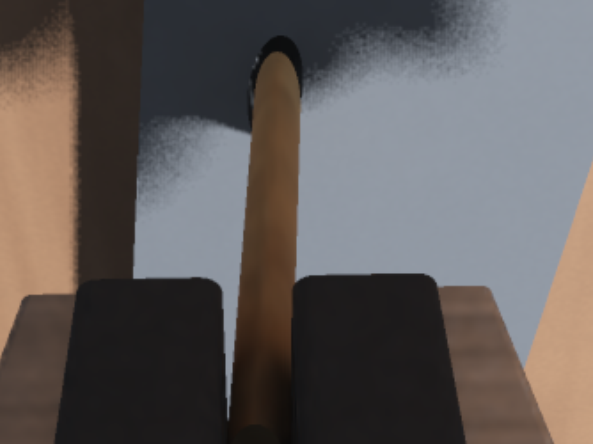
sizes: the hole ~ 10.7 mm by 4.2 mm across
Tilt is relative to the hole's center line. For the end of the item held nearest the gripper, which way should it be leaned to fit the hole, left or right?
right
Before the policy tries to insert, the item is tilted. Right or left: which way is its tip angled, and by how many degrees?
Right, 3.3 degrees
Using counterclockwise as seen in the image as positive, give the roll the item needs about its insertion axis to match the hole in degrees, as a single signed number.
-5.7
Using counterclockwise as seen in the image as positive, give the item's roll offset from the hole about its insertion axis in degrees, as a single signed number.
5.7
